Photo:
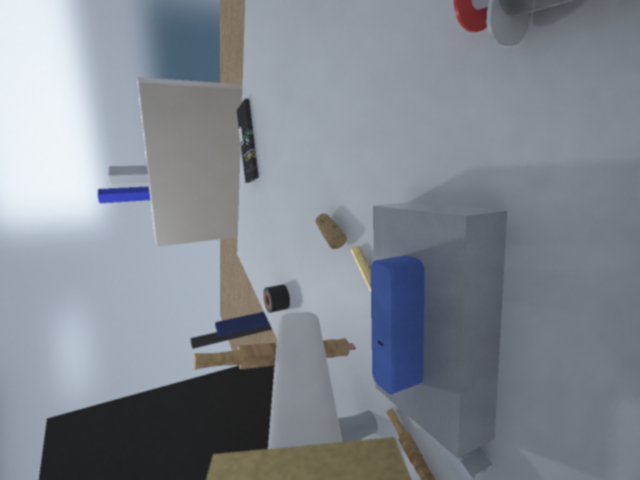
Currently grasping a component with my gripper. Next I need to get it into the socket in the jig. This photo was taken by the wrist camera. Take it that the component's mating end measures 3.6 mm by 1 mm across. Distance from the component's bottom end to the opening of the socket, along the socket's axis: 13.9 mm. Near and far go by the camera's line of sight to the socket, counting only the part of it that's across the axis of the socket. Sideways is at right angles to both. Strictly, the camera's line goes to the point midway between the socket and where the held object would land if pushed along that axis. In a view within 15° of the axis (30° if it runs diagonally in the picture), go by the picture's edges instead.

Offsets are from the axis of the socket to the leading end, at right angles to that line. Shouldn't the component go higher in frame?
No
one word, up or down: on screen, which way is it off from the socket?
up
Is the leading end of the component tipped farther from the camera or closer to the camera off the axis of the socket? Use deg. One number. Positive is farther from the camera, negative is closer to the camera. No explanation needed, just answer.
5
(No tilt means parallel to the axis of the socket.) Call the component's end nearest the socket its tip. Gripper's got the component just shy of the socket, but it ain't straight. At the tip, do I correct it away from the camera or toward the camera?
Toward
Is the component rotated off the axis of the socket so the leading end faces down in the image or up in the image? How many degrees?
9 degrees down
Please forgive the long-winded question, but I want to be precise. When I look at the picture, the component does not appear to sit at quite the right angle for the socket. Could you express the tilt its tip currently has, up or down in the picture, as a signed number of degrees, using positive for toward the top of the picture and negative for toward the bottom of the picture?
-9°
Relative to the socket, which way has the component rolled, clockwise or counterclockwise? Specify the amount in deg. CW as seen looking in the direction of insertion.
Unclear from this view: somewhere between 22 degrees clockwise and 33 degrees counterclockwise. I'd look again from closer, or from another side.
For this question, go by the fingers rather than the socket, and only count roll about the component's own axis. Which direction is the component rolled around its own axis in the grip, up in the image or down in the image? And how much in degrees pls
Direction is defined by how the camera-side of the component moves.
Can't tell exactly from this view: somewhere between 30 degrees up and 26 degrees down. I'd look again from closer, or from another side.
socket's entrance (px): x=380, y=343
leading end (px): x=354, y=346
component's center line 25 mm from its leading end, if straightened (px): x=302, y=361
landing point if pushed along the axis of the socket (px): x=379, y=338
